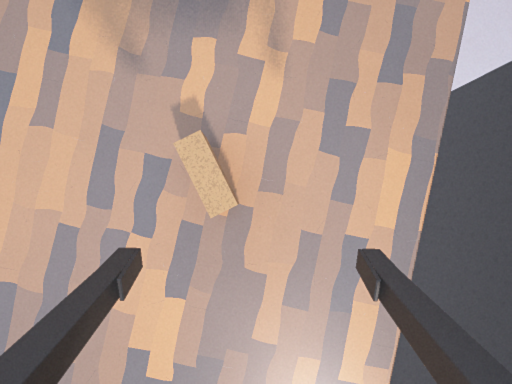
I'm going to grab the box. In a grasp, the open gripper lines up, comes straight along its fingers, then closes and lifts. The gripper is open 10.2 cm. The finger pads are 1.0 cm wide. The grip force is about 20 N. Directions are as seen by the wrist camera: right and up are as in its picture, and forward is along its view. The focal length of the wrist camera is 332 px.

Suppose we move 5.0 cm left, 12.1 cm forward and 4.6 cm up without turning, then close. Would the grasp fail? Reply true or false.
false

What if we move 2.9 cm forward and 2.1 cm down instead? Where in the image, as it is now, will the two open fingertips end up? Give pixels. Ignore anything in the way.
[160, 284] and [340, 285]

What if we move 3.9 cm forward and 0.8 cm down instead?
[164, 257] and [336, 258]

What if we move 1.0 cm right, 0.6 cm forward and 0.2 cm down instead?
[167, 258] and [373, 259]

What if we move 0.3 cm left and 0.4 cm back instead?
[132, 259] and [352, 260]

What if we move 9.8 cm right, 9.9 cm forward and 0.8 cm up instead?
[312, 221] and [443, 222]

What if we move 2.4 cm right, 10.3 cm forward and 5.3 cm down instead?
[217, 298] and [346, 299]
